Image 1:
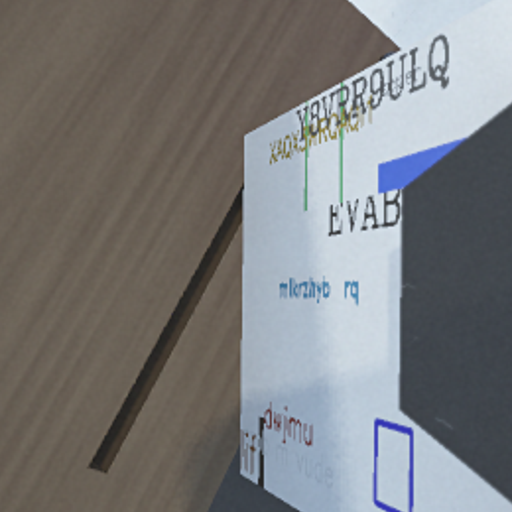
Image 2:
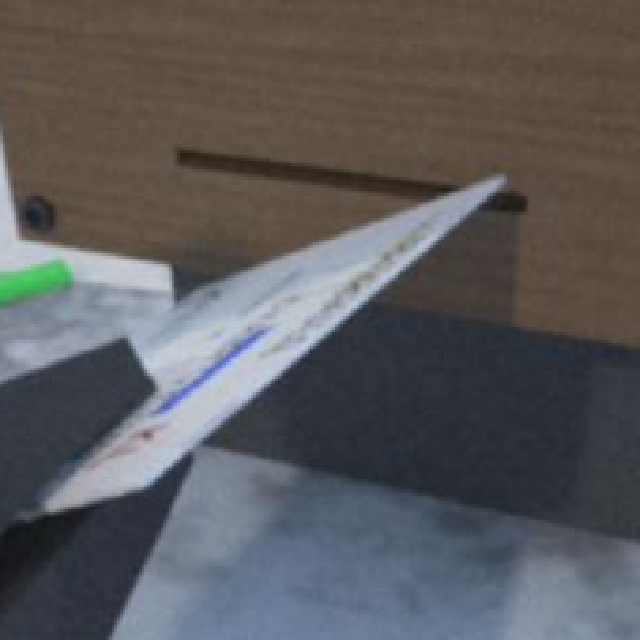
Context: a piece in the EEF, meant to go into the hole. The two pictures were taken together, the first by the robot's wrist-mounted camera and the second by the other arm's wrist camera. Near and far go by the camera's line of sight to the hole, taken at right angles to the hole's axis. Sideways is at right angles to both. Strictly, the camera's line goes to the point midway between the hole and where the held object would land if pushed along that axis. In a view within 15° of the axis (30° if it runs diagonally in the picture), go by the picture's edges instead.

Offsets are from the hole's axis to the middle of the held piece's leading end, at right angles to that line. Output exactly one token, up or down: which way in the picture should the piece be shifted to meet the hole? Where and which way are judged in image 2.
up
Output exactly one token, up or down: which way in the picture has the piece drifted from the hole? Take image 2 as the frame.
down
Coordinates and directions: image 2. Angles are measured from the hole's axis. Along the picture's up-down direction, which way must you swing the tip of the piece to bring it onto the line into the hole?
Upward
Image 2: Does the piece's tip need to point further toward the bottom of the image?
No
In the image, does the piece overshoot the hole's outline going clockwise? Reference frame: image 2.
No.
